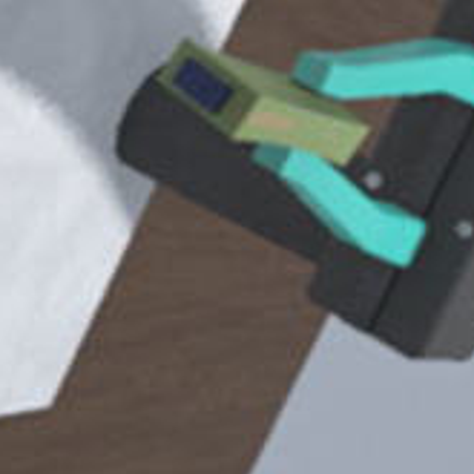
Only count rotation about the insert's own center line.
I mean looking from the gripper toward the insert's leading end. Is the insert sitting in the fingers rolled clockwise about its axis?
no
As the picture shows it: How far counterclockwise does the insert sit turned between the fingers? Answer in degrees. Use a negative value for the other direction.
-9.3
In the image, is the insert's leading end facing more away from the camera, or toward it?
toward
